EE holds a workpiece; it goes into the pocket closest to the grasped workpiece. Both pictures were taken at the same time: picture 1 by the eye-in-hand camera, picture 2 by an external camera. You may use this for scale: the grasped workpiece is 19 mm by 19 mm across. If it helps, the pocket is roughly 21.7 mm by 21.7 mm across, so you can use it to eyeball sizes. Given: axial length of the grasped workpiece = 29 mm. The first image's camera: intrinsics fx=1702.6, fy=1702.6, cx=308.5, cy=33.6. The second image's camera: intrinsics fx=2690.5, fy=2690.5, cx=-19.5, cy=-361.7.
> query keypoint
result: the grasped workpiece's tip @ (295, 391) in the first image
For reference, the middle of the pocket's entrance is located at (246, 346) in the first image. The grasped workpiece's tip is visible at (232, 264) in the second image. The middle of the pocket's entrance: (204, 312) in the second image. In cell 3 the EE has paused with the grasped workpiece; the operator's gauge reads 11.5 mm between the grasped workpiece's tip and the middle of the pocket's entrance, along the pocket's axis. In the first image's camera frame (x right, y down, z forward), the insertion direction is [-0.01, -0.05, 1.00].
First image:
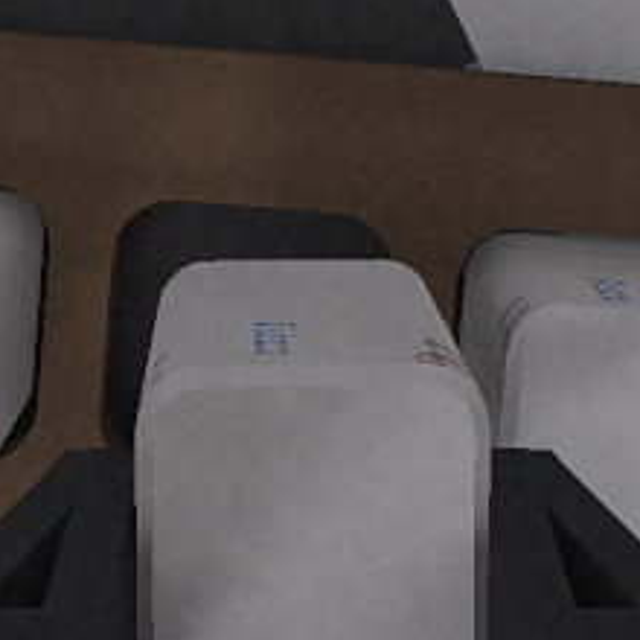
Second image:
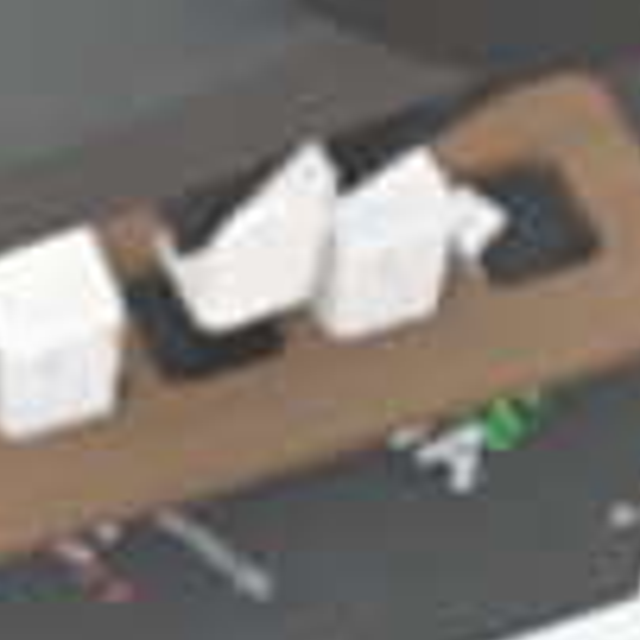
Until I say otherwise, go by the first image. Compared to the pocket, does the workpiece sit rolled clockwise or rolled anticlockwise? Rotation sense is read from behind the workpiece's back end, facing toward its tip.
Anticlockwise
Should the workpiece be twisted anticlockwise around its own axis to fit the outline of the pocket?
No
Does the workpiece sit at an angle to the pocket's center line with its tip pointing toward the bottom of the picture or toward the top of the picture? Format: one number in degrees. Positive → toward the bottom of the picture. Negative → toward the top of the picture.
-1
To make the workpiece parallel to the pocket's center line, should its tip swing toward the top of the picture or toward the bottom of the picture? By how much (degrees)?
1° down
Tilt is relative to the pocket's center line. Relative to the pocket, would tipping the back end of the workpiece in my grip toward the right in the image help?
No
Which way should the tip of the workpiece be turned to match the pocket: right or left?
Right
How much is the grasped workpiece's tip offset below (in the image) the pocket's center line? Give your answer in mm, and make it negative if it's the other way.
0.5
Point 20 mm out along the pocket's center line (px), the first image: (237, 418)
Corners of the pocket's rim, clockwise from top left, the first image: (116, 194), (399, 218), (375, 496), (94, 473)
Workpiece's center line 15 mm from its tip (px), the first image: (303, 459)
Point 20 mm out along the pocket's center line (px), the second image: (212, 238)
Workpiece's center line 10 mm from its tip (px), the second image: (240, 227)
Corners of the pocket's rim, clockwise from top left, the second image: (112, 273), (243, 235), (298, 352), (163, 393)
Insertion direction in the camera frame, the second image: [0.00, 0.72, 0.70]
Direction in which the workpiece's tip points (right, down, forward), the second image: [-0.04, 0.71, 0.70]
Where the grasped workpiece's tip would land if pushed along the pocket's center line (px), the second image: (227, 306)
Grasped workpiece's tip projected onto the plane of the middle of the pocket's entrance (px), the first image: (295, 352)
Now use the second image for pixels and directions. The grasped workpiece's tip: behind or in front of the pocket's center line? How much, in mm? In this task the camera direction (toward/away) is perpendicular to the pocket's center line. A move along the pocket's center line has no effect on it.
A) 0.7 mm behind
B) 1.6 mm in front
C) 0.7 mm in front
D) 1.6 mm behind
D
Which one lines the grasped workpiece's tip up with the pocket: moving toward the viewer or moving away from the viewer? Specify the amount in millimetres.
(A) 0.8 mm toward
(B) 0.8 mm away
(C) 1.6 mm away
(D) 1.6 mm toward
D
